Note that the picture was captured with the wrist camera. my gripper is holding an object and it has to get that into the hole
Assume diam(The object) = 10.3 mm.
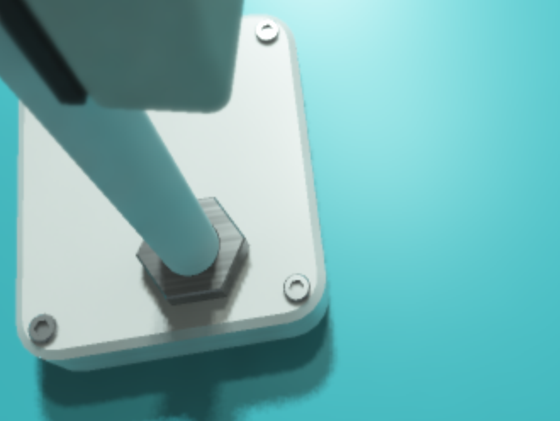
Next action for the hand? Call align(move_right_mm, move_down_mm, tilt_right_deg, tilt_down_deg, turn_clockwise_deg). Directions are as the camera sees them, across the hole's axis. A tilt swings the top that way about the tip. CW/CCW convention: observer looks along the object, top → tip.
align(0.0, -0.1, 0, 0, 0)
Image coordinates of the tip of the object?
(190, 246)
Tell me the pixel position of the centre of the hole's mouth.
(190, 246)
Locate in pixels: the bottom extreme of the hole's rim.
(187, 275)
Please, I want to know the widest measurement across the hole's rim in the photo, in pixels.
61 px
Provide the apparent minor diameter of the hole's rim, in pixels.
56 px
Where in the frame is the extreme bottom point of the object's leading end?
(187, 275)
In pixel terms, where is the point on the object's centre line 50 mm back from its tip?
(126, 158)
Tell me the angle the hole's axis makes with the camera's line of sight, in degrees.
17°
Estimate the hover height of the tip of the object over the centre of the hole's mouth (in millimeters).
0.2 mm
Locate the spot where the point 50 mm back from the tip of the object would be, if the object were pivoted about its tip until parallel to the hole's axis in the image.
(127, 158)
